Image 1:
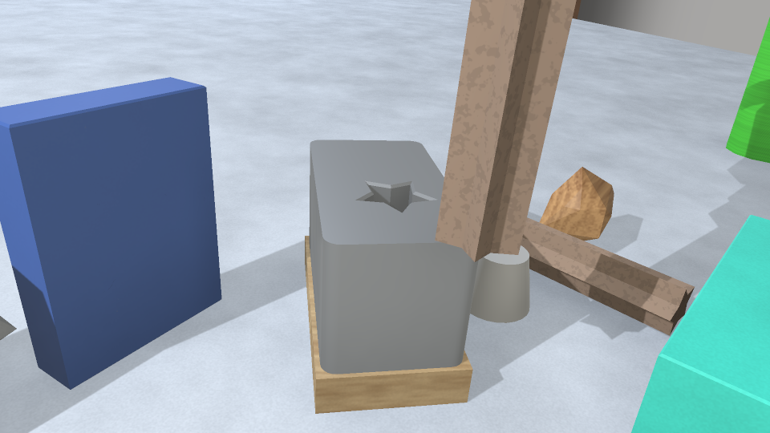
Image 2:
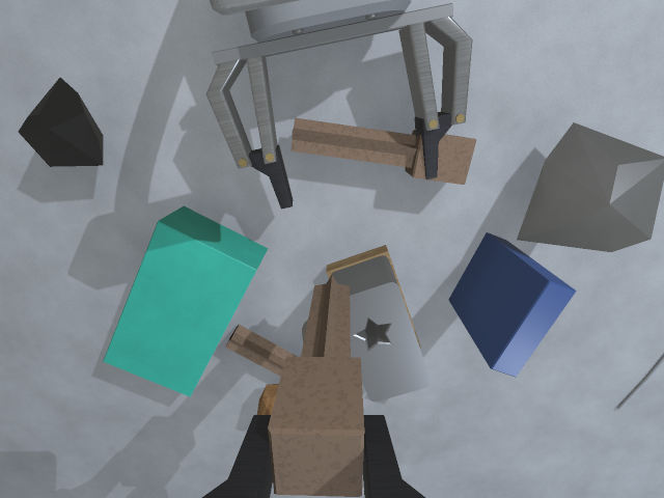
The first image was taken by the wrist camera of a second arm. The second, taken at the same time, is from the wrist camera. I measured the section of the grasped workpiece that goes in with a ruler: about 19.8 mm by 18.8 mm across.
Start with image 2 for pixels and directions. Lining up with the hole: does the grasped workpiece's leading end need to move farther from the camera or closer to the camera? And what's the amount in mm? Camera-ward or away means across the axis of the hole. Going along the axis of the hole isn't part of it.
34.6 mm farther
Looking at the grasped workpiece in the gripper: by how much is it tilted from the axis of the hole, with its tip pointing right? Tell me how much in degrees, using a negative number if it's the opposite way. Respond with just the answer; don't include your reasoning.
1.6
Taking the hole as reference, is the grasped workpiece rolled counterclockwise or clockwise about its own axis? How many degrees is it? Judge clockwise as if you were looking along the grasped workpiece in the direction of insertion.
20.4° clockwise
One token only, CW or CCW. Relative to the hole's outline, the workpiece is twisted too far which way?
CW
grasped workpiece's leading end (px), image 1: (476, 241)
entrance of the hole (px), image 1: (394, 194)
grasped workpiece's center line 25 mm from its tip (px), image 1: (495, 142)
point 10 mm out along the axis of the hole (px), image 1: (397, 163)
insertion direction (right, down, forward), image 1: [-0.07, 0.90, 0.44]
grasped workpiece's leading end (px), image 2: (332, 291)
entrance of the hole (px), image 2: (374, 334)
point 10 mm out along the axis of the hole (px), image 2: (376, 344)
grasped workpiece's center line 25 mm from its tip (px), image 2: (330, 314)
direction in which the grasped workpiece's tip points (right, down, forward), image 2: [0.03, -0.36, 0.93]
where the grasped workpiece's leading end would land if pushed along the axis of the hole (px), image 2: (332, 287)
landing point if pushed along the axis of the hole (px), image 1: (474, 259)
